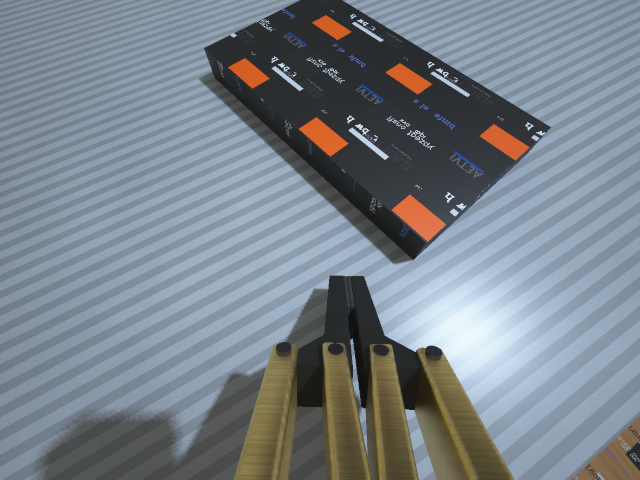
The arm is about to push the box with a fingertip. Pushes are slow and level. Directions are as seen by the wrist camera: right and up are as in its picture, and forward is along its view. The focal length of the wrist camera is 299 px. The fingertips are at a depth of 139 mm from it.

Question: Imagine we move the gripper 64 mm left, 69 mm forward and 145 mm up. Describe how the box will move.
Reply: It slides, and turns clockwise by about 10° (seen from above).

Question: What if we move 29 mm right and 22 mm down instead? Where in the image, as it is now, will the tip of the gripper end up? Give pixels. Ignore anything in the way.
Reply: [408, 338]

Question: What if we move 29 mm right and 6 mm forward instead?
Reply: [403, 288]

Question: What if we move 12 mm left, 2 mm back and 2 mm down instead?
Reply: [320, 296]
